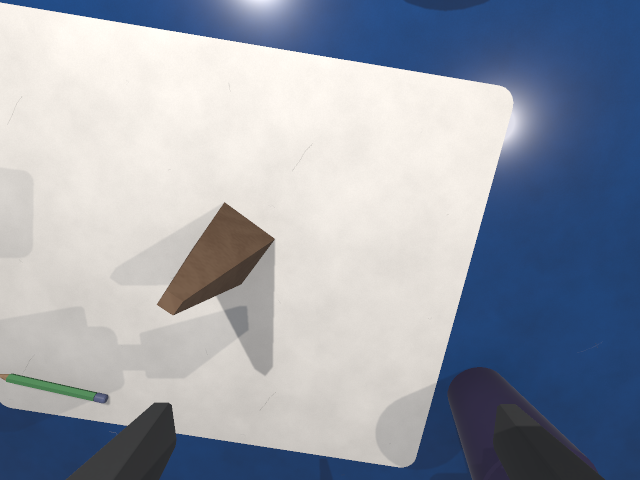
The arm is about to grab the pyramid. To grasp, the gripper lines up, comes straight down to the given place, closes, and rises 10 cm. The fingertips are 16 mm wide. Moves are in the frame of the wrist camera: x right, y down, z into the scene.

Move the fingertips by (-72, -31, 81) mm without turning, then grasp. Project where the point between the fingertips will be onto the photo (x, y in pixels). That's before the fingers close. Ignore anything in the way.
(193, 287)

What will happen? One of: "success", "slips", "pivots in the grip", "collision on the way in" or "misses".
success

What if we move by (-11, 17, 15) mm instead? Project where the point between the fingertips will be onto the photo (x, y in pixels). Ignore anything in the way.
(297, 449)

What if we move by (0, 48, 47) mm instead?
(328, 475)

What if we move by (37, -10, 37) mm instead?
(419, 352)
